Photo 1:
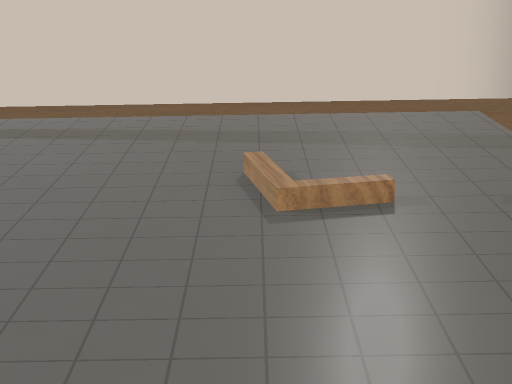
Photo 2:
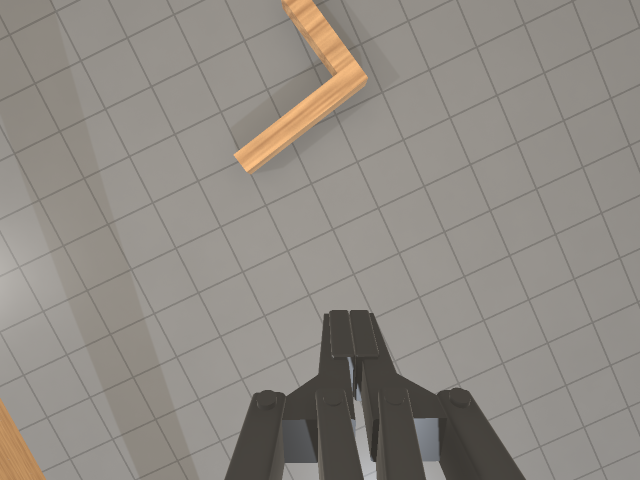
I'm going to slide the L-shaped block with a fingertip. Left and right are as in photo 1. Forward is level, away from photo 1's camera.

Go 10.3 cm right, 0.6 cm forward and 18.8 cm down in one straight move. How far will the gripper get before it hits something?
About 19.0 cm
